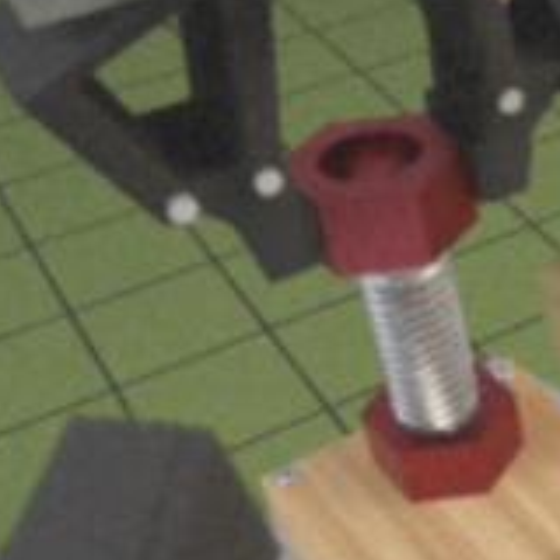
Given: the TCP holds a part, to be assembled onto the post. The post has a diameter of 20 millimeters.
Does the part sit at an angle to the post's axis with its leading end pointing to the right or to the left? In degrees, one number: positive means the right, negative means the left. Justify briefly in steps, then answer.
Leading end at (389, 230)
10 mm back along its center line: (378, 187)
If it were straight, that would be at (378, 187)
The difference has a component of 0.3 px to the left
At about 5.15 px/mm, that's 0.3 / 5.15 = 0.1 mm
Its tail end leans asin(0.1 / 10) = 1° that way, so its leading end points to the right
So: 1
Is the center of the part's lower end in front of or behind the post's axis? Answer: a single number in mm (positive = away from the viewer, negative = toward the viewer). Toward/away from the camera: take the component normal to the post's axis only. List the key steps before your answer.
Leading end at (389, 230), post at (401, 255)
Gap along the axis ≈ 11.6 mm
Pushed straight on, it lands at (400, 277)
Its miss has a component of 21.6 px toward the viewer
Scale that way ≈ 2.64 px/mm
Offset = 21.6 / 2.64 = 8.2 mm
So: -8.2
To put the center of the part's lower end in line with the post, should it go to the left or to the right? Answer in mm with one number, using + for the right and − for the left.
1.2
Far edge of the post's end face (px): (395, 233)
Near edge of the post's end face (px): (407, 278)
